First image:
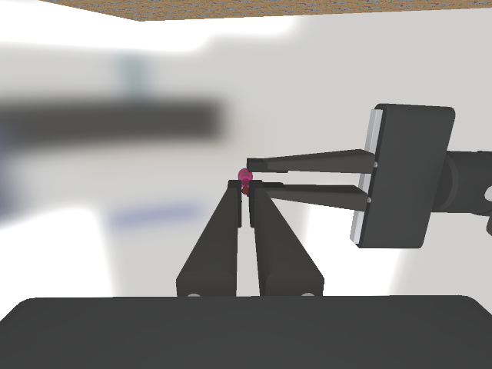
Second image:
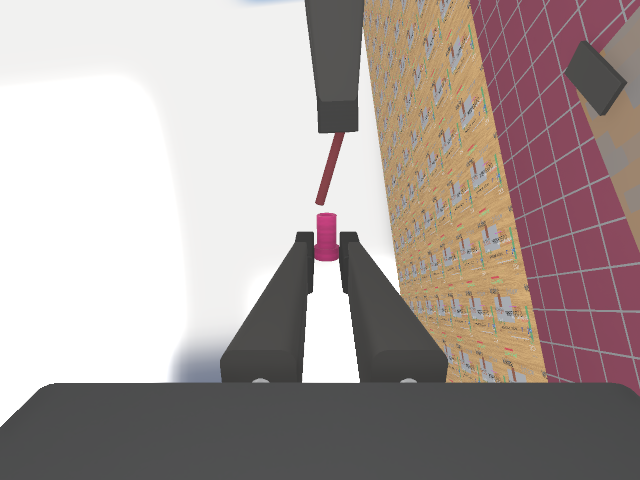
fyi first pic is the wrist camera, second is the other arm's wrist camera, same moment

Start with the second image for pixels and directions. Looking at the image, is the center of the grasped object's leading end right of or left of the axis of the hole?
Left
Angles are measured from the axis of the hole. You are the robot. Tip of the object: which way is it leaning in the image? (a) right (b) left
b
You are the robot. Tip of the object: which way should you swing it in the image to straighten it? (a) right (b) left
a
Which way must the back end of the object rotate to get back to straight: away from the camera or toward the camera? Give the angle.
Toward the camera, 2.0°
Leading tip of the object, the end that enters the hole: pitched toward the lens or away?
Toward the lens
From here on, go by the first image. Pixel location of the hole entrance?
(245, 182)
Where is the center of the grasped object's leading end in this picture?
(245, 188)
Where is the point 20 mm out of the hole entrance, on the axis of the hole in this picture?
(246, 189)
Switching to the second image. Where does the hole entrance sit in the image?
(326, 214)
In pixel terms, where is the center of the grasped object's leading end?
(319, 204)
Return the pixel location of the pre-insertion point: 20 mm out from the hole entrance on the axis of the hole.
(326, 176)
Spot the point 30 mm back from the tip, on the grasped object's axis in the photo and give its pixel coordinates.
(335, 148)
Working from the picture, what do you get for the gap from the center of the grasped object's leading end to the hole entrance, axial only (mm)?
5 mm
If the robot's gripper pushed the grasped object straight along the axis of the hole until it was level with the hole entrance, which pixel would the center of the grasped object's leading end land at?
(319, 214)
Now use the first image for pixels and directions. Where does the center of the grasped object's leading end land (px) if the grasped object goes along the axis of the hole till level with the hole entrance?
(245, 186)
